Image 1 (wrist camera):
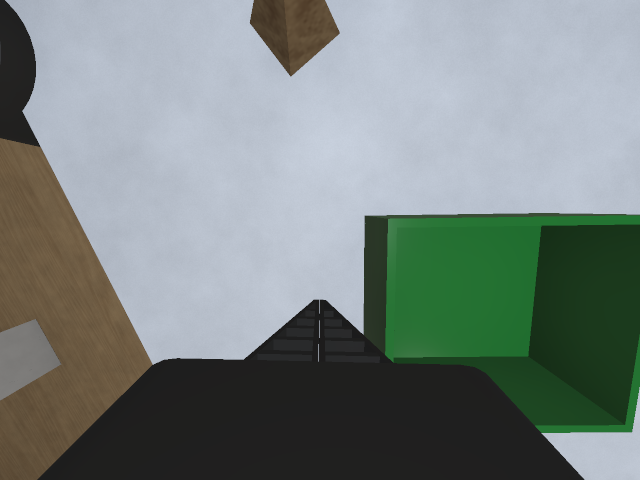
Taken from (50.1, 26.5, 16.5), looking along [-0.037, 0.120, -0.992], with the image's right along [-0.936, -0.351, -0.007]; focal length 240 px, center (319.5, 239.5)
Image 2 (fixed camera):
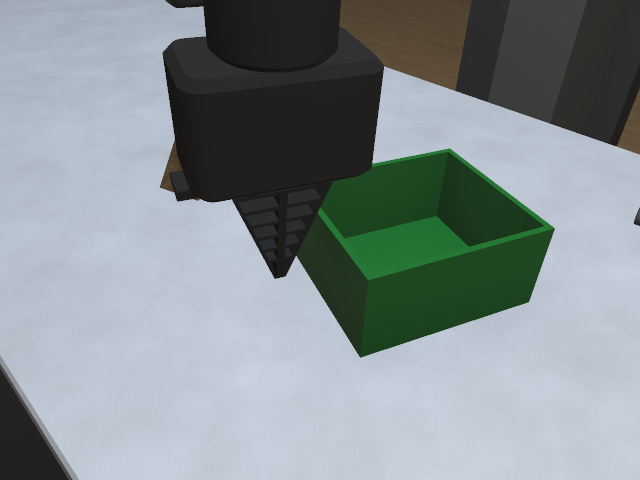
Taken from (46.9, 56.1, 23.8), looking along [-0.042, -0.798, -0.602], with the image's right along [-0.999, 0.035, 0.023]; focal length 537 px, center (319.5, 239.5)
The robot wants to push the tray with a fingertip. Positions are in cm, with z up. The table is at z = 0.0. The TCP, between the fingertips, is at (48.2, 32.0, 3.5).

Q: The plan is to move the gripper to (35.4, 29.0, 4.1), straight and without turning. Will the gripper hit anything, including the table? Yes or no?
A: Yes

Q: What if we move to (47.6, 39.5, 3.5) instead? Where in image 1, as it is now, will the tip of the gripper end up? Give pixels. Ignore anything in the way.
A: (285, 426)

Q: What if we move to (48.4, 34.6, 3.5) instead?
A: (300, 351)

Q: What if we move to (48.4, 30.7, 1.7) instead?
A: (324, 281)

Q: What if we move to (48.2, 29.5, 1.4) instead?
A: (333, 264)
